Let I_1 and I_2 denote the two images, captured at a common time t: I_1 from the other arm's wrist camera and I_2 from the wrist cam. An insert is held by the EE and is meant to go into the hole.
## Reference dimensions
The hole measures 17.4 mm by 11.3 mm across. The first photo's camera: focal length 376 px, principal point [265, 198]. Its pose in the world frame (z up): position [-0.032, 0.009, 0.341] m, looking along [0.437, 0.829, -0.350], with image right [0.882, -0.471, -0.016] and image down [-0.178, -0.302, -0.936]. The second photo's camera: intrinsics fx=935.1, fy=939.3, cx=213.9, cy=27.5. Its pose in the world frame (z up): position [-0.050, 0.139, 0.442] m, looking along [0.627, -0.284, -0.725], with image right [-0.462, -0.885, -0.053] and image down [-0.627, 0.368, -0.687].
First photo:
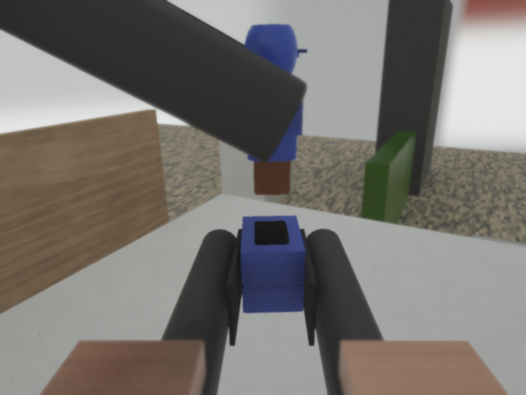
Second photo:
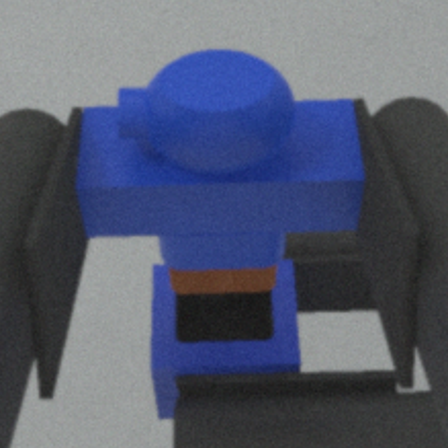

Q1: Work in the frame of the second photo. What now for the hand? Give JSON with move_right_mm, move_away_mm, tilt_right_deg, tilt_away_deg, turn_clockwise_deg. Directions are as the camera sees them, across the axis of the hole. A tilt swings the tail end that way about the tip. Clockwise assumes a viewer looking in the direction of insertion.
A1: {"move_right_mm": 0.0, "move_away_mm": 0.0, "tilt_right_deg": 0, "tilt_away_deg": 0, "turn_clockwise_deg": 0}
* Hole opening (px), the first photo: [271, 232]
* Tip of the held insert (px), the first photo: [271, 185]
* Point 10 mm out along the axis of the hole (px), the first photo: [271, 204]
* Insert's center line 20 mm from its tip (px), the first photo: [270, 122]
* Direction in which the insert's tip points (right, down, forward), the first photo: [0.01, 0.93, 0.38]
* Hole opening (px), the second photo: [224, 311]
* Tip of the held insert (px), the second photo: [222, 263]
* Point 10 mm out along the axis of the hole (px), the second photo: [223, 283]
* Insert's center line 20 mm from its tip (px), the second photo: [220, 194]
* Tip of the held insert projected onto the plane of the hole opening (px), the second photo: [224, 311]
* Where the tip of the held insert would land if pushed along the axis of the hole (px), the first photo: [271, 232]
